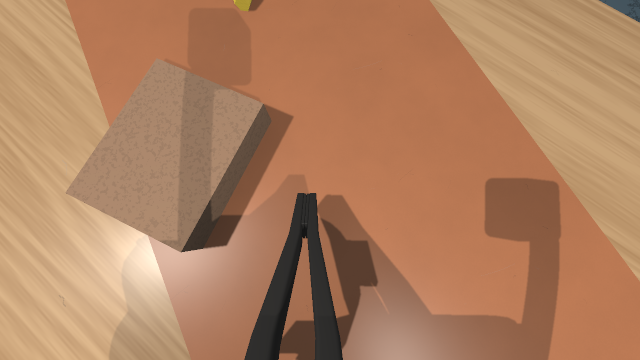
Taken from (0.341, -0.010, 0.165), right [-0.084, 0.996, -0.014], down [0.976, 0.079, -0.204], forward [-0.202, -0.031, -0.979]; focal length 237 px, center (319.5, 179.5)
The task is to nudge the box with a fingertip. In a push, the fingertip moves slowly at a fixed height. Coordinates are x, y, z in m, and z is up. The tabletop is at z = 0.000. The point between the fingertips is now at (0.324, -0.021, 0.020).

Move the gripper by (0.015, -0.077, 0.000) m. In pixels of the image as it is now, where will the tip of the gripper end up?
(179, 215)

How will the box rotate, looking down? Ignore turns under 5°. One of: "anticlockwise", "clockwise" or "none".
clockwise

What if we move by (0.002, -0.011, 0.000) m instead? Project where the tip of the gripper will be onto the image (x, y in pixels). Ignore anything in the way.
(288, 202)

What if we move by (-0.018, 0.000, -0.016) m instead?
(310, 177)

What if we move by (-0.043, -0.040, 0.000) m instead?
(253, 130)
